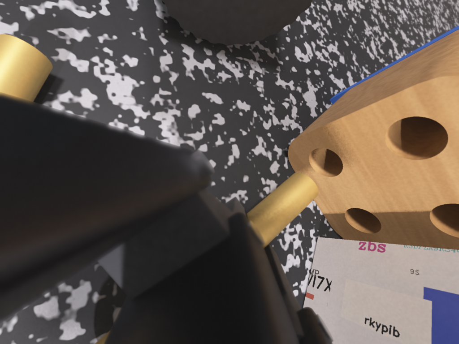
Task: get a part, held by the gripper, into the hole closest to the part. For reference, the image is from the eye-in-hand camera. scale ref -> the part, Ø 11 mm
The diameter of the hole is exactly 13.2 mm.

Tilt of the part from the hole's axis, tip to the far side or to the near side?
Near side
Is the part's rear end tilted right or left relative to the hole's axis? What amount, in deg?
5° left
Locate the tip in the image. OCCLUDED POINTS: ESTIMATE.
(304, 185)
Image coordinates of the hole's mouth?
(325, 162)
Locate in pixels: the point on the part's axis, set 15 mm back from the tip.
(275, 211)
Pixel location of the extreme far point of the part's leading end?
(298, 192)
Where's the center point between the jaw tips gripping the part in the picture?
(230, 242)
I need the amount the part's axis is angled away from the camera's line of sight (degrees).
56
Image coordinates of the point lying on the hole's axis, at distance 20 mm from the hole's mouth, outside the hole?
(297, 194)
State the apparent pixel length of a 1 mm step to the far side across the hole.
2.0
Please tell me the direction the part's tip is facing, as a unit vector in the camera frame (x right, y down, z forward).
[0.75, -0.54, 0.37]
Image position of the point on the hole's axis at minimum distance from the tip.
(304, 186)
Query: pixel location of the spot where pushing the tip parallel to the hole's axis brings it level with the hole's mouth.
(324, 162)
